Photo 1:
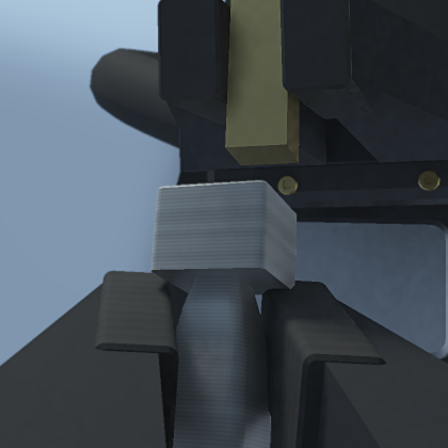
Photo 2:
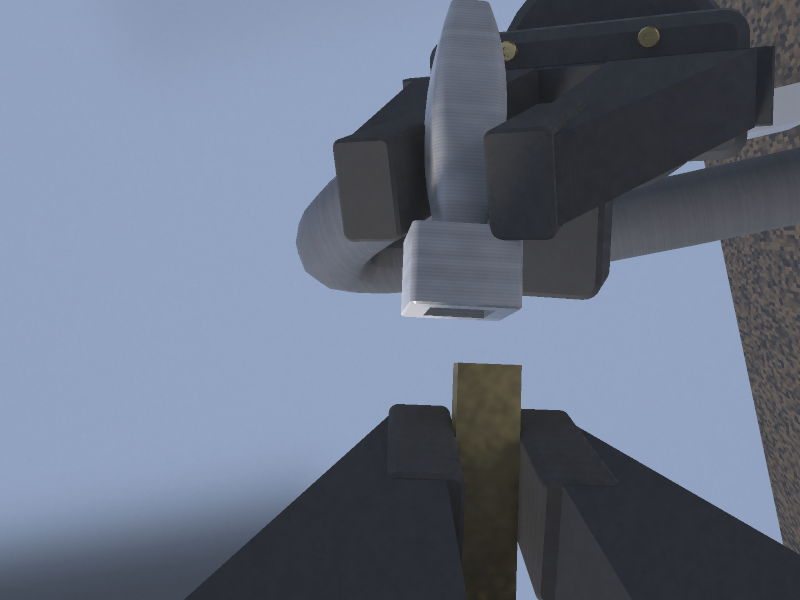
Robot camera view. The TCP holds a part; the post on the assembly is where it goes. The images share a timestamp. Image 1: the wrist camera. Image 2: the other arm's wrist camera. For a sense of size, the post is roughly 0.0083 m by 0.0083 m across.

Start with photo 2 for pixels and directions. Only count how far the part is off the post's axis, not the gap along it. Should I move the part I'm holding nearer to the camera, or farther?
I should move it nearer.

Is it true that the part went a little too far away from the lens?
Yes

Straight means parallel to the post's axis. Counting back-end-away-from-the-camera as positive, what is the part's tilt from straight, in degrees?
3 degrees

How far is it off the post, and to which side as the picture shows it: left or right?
4 mm to the left
